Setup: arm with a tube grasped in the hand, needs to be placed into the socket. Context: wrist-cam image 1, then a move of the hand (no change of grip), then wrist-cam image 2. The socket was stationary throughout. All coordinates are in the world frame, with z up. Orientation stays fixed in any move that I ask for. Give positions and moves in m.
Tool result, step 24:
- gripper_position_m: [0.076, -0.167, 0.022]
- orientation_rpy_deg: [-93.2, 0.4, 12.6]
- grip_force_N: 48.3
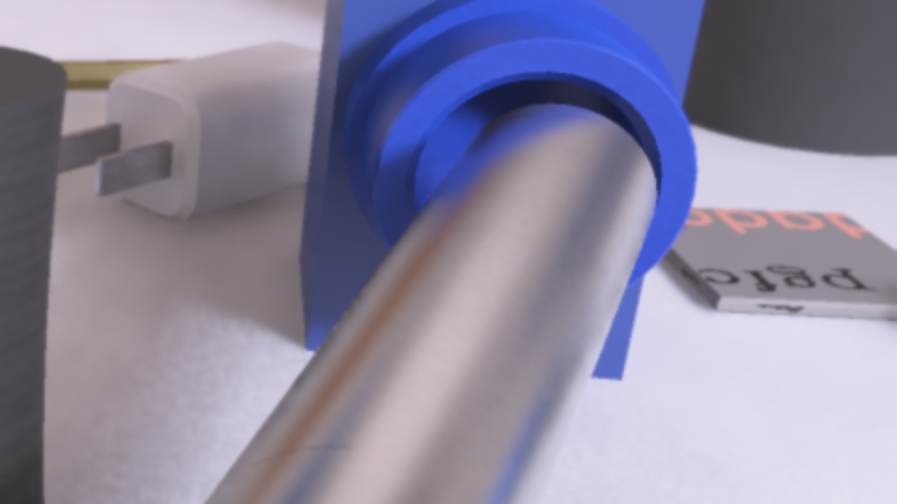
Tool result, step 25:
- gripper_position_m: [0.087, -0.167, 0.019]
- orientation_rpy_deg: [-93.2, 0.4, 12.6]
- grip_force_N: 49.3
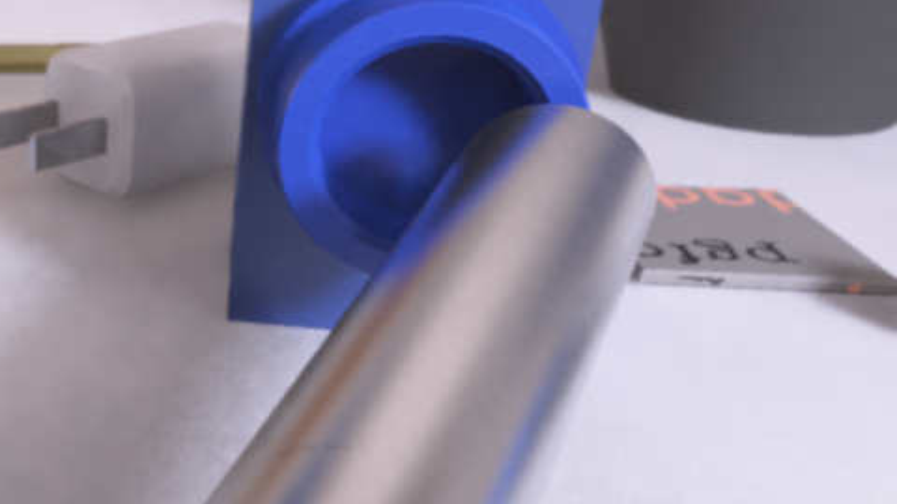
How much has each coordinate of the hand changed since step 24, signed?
[0.011, 0.000, -0.003]
